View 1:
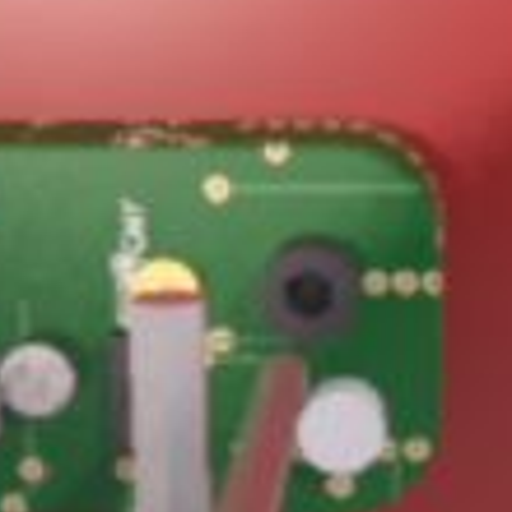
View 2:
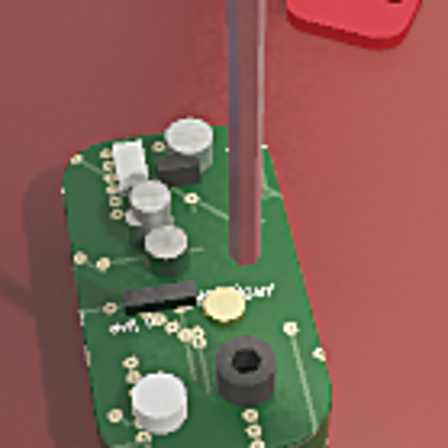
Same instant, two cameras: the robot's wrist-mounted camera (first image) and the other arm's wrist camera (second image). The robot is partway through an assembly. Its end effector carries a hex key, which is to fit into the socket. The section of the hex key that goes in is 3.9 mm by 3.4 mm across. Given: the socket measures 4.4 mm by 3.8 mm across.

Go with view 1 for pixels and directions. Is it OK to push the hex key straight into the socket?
Yes. It's lined up and straight, so slide it straight in.
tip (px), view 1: [285, 374]
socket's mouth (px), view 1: [307, 295]
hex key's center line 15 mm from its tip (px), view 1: [268, 434]
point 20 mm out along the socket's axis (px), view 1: [288, 361]
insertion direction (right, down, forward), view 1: [-0.01, -0.20, 0.98]
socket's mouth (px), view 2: [246, 360]
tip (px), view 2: [245, 255]
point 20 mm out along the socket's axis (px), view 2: [245, 271]
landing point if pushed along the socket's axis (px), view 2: [245, 360]
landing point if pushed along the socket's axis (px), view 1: [307, 296]
